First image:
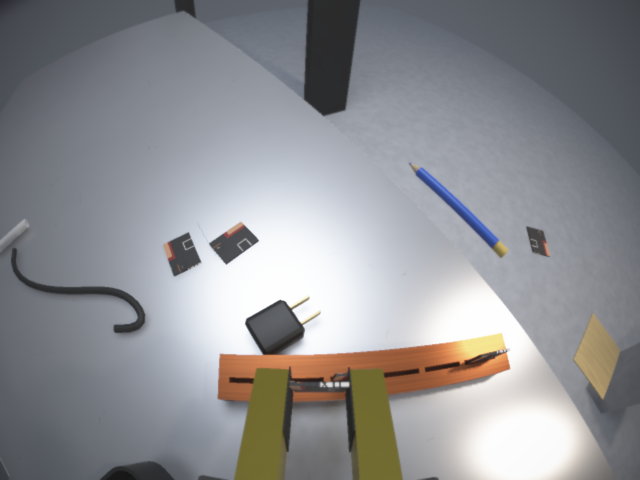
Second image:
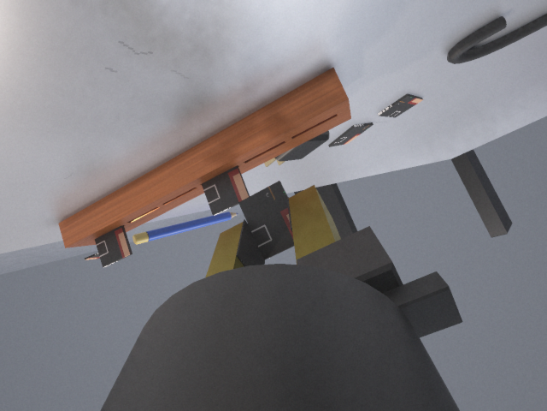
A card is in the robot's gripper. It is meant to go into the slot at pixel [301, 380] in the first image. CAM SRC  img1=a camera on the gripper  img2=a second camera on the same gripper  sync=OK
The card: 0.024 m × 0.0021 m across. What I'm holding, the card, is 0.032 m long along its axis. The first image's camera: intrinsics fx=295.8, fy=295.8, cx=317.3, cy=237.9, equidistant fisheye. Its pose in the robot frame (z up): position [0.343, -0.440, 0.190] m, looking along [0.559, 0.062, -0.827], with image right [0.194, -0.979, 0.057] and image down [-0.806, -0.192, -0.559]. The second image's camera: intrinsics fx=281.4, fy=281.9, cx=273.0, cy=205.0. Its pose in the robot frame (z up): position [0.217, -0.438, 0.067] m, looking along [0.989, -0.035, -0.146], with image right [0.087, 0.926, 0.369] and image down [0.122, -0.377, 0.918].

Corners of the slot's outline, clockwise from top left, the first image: [279, 378], [323, 377], [323, 382], [279, 383]
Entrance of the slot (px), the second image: [264, 152]
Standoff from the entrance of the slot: 19.8 mm
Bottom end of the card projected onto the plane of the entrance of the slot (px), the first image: [317, 393]
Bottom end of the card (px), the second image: [259, 191]
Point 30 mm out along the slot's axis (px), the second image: [285, 204]
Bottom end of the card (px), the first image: [319, 390]
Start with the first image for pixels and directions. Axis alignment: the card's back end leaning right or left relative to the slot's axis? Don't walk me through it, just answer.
Left
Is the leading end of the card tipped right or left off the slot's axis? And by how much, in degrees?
Right, 4°
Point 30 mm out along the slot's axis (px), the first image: [302, 373]
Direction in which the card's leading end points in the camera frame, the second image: [-0.42, -0.89, 0.16]
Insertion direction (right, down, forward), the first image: [-0.06, 0.56, 0.83]
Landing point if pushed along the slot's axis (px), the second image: [245, 156]
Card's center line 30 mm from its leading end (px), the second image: [284, 246]
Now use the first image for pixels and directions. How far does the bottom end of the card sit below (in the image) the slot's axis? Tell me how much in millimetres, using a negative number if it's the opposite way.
7.3
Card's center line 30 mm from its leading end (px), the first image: [319, 385]
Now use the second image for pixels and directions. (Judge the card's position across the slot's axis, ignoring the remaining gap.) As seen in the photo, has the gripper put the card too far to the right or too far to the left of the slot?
It has put it too far to the left.
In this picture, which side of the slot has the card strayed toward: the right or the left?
It has strayed toward the left.
